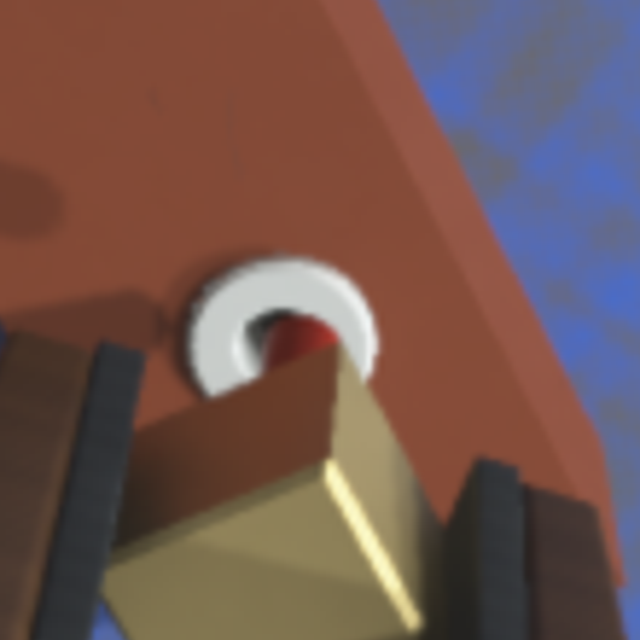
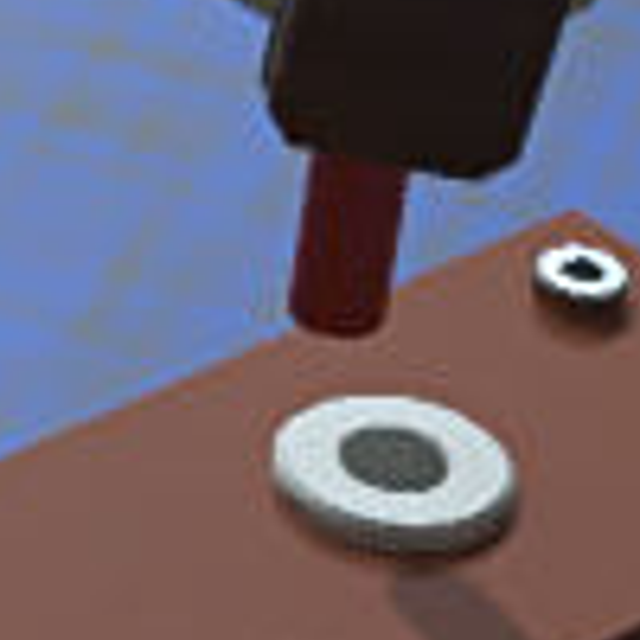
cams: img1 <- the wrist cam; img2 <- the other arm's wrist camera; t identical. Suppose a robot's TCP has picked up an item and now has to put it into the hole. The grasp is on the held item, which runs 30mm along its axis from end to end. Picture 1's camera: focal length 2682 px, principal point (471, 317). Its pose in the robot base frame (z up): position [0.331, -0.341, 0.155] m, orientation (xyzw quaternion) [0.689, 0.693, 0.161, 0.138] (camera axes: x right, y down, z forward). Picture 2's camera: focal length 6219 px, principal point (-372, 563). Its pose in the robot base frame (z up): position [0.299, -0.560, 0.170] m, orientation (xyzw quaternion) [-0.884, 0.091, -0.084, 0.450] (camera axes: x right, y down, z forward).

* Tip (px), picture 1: (303, 349)
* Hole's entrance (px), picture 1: (280, 349)
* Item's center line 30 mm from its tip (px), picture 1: (268, 625)
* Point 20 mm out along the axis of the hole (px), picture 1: (267, 514)
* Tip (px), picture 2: (335, 315)
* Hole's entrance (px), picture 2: (395, 459)
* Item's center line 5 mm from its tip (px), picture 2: (350, 222)
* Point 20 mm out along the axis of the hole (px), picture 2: (459, 77)
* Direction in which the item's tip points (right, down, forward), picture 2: [-0.06, 0.79, 0.60]
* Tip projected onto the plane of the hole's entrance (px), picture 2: (315, 445)
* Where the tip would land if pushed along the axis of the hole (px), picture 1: (306, 297)

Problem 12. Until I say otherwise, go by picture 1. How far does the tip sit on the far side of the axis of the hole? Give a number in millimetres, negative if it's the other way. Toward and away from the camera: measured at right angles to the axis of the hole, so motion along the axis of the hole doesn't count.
-3

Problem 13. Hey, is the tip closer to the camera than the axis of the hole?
Yes

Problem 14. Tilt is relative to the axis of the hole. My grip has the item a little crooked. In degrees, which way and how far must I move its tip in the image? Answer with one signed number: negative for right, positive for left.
2°

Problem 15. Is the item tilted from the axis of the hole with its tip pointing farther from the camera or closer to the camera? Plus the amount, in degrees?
Farther, 1°

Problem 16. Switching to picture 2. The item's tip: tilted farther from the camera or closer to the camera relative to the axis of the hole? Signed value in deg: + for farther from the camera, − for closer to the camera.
2
